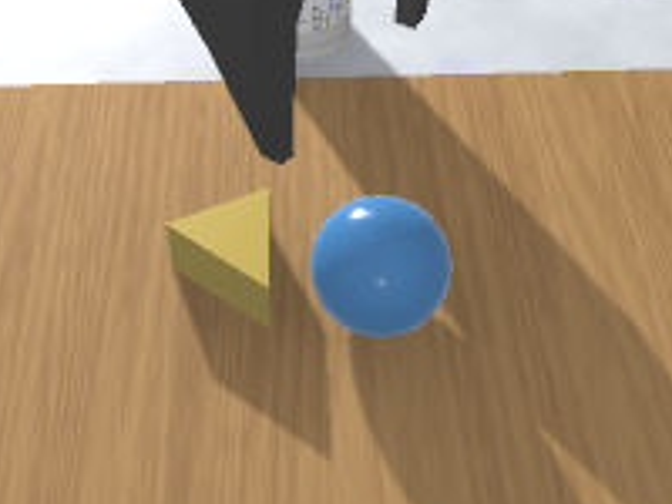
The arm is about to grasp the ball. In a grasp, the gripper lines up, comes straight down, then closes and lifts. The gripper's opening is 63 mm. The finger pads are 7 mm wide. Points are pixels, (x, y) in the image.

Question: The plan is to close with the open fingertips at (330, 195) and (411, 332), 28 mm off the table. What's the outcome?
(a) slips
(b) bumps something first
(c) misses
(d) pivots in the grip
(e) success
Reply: e
